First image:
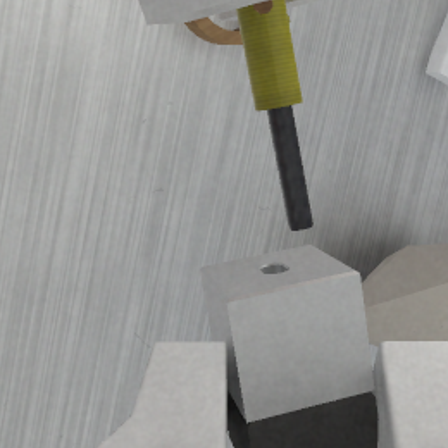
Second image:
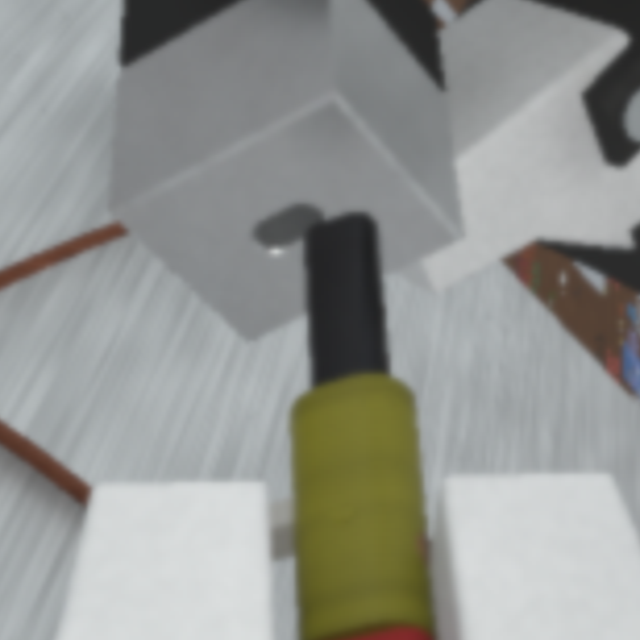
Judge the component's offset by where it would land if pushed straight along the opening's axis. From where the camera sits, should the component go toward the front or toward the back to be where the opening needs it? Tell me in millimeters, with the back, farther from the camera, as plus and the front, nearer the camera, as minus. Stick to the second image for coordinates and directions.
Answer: +5.6 mm
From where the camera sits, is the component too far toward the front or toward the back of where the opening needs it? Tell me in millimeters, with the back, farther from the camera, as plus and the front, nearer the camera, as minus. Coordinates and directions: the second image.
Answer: -5.6 mm
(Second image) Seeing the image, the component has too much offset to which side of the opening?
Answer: The right
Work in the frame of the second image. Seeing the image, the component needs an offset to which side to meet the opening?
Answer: The left
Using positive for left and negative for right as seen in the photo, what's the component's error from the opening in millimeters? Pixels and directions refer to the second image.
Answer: -3.6 mm
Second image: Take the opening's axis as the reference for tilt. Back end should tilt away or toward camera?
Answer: toward
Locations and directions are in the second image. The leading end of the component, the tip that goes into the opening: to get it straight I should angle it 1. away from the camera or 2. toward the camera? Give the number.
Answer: 1
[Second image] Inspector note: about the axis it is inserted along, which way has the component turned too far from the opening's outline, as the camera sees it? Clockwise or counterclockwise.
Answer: clockwise
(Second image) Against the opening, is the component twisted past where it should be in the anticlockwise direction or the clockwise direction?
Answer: clockwise
